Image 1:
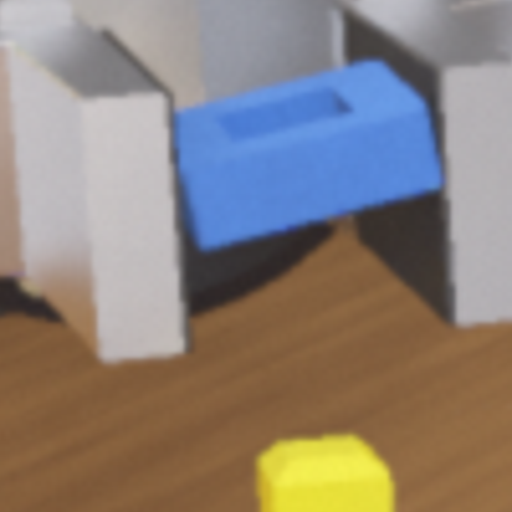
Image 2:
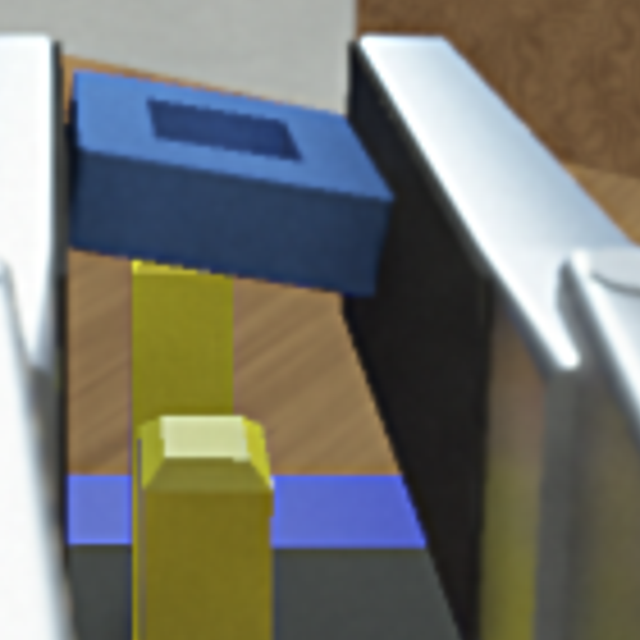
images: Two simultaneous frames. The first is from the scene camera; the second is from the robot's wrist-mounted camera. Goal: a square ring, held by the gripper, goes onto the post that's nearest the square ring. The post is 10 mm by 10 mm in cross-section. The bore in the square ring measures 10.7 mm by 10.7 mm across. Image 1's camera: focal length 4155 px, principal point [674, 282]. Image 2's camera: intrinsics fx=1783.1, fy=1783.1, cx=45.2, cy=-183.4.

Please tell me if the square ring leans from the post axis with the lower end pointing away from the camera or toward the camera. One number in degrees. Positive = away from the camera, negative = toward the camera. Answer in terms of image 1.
5
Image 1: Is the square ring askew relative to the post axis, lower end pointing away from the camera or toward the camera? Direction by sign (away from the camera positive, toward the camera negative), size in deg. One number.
5
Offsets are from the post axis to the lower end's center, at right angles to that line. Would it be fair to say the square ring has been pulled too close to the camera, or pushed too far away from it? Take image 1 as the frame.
pushed
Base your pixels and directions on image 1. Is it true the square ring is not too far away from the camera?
No
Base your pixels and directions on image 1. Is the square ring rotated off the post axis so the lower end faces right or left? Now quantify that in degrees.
Right, 10°
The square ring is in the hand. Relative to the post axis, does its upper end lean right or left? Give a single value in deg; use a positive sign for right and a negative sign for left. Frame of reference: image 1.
-10
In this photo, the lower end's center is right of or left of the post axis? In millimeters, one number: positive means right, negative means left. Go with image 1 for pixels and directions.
-0.5
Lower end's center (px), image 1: [301, 191]
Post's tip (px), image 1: [322, 448]
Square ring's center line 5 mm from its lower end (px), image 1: [288, 137]
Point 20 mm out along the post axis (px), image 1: [309, 219]
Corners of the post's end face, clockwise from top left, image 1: [279, 442], [353, 436], [365, 453], [289, 460]
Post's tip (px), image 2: [204, 436]
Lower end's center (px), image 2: [204, 222]
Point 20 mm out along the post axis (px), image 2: [205, 196]
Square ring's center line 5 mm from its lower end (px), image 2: [217, 157]
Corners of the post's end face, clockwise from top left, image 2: [161, 416], [242, 416], [248, 458], [164, 457]
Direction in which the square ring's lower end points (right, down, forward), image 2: [-0.17, 0.98, 0.11]
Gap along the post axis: 21.0 mm
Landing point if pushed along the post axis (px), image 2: [203, 488]
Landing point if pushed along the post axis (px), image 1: [314, 427]
